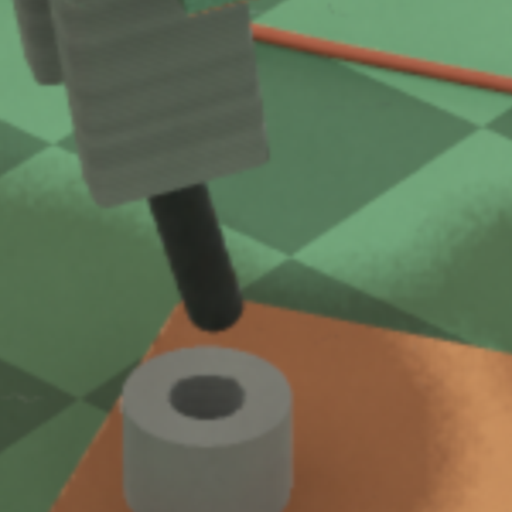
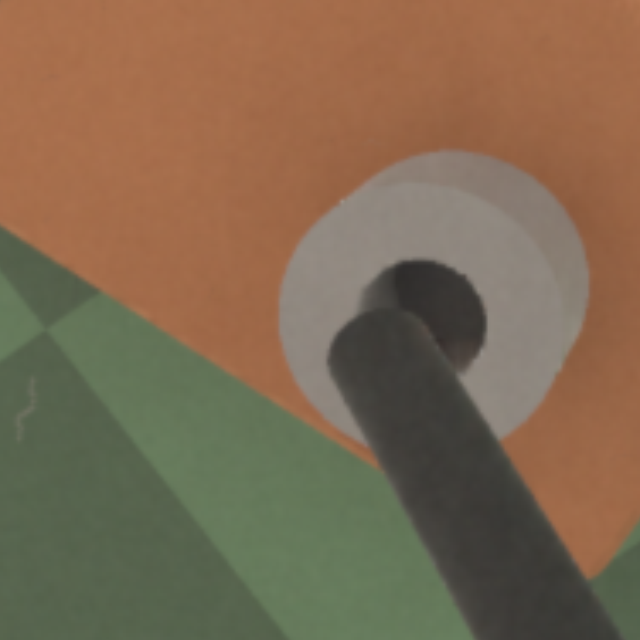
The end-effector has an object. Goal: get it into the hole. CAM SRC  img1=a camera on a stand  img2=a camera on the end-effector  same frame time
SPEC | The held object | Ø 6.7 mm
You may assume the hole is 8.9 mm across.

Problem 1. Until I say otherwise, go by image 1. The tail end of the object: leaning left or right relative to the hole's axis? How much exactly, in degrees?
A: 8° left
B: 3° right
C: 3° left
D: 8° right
A
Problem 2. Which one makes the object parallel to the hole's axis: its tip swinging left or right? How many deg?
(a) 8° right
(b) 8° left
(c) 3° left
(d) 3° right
b
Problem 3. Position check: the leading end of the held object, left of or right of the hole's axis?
Right
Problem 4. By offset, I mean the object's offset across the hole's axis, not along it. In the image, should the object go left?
Yes
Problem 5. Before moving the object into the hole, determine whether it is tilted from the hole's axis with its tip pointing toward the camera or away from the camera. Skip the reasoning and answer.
Away
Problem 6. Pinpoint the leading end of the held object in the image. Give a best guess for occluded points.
[214, 305]
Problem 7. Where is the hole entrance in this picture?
[206, 395]
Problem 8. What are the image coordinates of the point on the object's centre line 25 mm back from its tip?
[183, 212]
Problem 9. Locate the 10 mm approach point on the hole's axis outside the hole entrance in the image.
[206, 325]
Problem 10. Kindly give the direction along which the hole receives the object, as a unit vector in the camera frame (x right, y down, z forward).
[-0.05, 0.77, 0.63]
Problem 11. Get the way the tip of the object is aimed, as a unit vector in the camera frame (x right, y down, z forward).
[0.06, 0.34, 0.94]
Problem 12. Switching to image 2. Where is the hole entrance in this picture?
[421, 323]
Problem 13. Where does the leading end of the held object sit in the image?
[380, 354]
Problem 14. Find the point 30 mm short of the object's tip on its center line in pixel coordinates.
[538, 622]
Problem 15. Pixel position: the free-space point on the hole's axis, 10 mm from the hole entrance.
[390, 359]
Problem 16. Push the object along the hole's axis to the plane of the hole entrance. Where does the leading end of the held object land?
[419, 308]
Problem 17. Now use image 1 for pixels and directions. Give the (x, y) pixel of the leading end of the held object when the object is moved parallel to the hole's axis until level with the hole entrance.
[215, 394]
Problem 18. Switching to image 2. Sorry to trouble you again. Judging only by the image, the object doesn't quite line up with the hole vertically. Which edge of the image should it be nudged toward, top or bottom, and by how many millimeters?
Bottom, 1 mm
